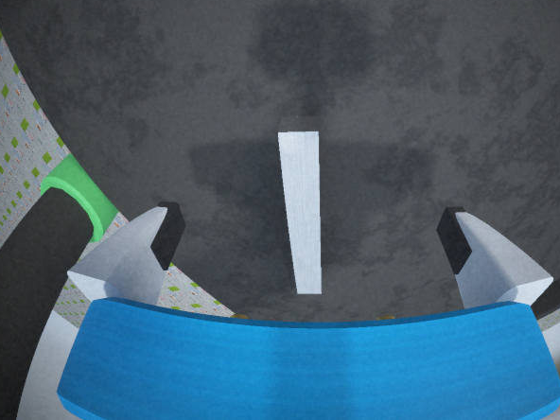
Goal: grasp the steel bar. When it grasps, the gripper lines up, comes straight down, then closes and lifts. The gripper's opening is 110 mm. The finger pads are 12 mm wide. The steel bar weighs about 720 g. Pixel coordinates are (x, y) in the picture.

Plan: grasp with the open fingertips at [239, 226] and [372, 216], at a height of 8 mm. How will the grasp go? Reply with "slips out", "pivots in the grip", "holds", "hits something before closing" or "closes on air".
holds
